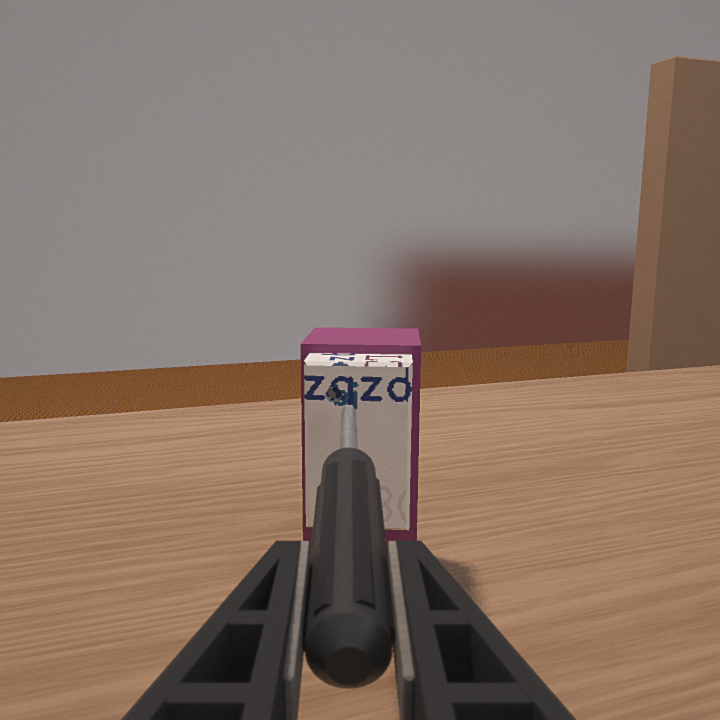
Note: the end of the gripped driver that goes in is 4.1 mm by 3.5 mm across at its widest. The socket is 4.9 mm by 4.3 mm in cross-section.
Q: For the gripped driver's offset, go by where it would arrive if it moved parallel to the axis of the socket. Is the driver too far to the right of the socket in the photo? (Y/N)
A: Y

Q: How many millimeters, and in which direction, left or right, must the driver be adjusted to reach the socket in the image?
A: 5.4 mm, left

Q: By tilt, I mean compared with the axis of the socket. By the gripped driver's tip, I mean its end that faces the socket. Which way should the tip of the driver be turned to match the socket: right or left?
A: Right

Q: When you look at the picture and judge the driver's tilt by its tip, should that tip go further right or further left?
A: The tip should go further right.

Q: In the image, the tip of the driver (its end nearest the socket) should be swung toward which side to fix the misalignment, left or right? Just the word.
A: right

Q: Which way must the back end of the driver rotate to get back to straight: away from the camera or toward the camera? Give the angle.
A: Toward the camera, 1.6°

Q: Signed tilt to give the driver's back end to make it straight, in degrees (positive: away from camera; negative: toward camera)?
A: -1.6°

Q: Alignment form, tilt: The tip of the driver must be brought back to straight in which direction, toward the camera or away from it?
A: The tip must be brought back 1.6° away from the camera.

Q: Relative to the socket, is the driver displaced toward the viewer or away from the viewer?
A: Away from the viewer
